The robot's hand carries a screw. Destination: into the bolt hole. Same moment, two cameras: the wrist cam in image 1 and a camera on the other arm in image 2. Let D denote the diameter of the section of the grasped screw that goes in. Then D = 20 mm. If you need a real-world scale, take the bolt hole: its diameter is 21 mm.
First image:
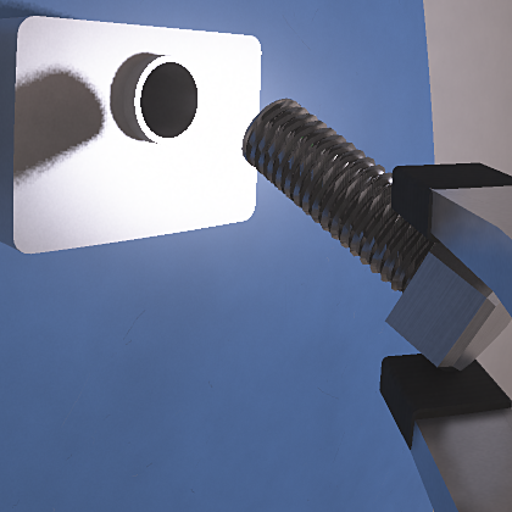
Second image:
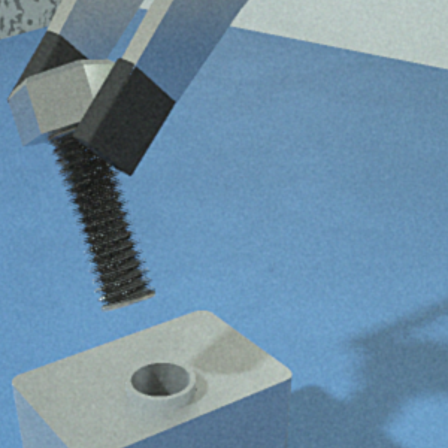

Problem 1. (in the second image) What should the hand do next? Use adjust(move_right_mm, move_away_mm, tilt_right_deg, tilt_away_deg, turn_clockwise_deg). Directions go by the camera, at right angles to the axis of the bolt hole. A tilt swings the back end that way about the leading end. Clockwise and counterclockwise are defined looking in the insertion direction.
adjust(9.3, -1.7, 13, -25, 0)
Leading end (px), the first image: (270,130)
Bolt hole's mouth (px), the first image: (170,100)
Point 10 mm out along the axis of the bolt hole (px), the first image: (195,102)
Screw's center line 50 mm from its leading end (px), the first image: (420,252)
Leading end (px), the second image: (128,303)
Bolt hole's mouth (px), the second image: (160,379)
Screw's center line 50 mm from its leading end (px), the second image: (82,150)
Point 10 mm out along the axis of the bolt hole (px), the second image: (159,355)
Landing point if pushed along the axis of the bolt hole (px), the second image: (134,378)
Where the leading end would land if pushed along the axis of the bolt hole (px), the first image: (189,121)
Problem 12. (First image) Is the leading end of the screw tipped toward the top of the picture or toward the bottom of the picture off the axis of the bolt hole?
Up
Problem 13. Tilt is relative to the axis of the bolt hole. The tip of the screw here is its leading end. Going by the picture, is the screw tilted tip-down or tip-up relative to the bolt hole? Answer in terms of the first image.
tip-up
